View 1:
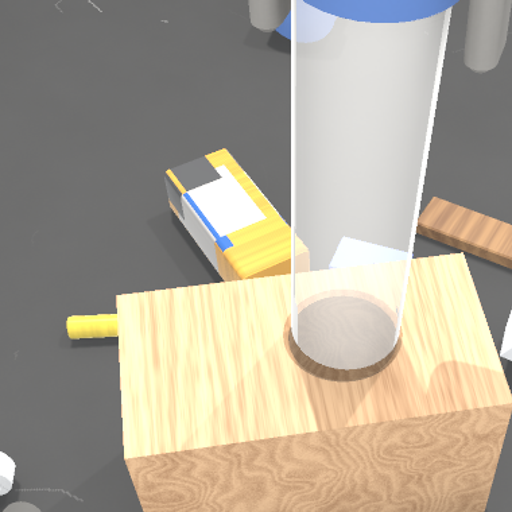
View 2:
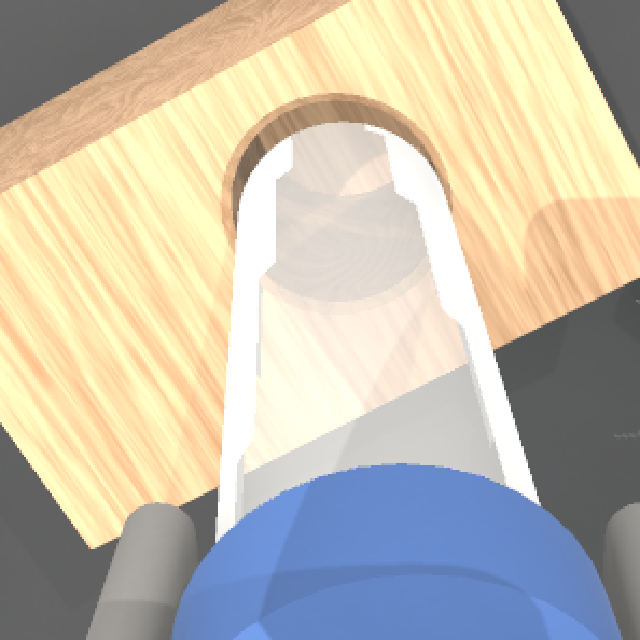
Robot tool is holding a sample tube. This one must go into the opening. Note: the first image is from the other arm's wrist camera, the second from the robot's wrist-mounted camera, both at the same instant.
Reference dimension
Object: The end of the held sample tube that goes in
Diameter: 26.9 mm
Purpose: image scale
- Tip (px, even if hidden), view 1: [345, 327]
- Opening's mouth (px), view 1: [342, 333]
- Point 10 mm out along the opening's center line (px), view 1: [343, 307]
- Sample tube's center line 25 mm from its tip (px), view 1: [350, 259]
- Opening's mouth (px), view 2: [336, 206]
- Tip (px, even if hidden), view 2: [343, 221]
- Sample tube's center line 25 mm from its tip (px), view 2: [351, 294]
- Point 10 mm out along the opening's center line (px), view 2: [335, 231]
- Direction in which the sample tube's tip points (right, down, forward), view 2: [-0.07, -0.41, 0.91]
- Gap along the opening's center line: 4 mm
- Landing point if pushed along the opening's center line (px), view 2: [343, 212]
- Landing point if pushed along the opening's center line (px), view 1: [345, 337]
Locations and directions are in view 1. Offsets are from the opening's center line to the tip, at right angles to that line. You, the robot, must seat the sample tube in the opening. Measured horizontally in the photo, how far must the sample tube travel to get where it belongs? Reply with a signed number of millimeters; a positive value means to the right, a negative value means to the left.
-1 mm
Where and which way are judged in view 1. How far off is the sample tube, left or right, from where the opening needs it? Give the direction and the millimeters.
1 mm right
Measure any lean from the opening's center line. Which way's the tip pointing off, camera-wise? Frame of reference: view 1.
Away from the camera.
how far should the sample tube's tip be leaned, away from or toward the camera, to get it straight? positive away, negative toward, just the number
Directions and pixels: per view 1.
-2°
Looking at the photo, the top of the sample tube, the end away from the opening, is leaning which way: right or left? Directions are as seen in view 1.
right
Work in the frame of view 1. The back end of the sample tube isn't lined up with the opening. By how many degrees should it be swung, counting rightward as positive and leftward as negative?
-2°
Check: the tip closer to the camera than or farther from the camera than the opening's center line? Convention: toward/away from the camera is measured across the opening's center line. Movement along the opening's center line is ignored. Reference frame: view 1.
Closer
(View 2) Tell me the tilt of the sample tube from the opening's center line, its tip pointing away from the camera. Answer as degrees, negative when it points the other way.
-1
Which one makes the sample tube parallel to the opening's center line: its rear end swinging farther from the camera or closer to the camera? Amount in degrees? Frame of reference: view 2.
1° closer
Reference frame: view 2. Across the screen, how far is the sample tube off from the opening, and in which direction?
1 mm to the right
